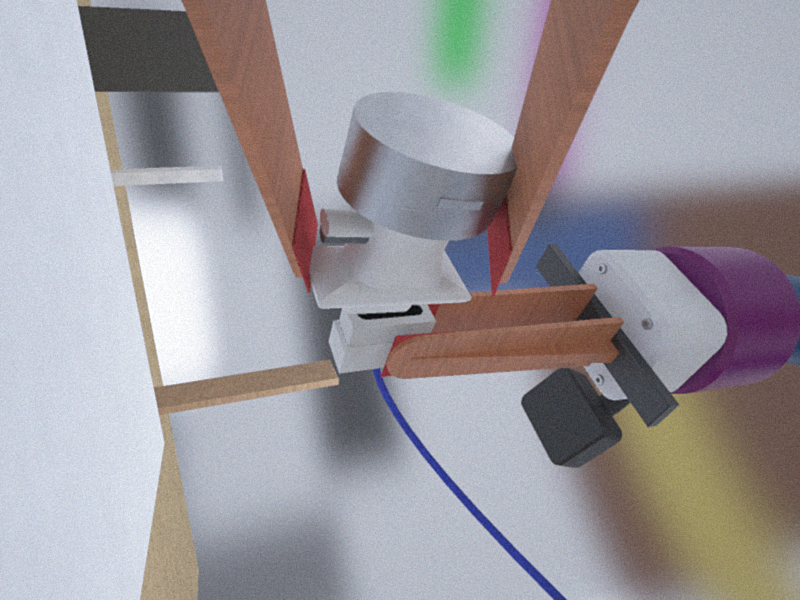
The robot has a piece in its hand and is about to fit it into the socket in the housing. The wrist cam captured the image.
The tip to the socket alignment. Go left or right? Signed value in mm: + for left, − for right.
-5.0
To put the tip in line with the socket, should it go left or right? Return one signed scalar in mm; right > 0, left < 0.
5.0
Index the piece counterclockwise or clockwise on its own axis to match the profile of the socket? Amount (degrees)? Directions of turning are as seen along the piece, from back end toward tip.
0 deg
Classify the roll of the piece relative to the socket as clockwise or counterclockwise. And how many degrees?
0 deg
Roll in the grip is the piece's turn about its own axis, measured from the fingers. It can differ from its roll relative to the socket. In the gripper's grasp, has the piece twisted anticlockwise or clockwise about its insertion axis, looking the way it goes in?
Anticlockwise
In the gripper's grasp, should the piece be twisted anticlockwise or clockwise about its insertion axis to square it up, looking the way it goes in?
Clockwise
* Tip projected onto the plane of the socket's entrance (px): (366, 337)
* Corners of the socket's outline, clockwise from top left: (355, 307), (418, 302), (424, 314), (360, 320)
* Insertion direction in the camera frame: [-0.25, 0.70, 0.67]
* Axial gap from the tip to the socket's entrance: 14.0 mm
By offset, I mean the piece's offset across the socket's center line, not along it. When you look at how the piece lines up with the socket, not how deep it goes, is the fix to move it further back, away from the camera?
Yes
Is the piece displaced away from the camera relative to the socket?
No
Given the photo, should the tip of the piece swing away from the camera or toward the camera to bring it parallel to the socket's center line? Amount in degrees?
Away, 1 deg
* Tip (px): (375, 307)
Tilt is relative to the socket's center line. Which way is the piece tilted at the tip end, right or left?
Left
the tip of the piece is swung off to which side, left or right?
left
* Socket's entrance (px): (390, 311)
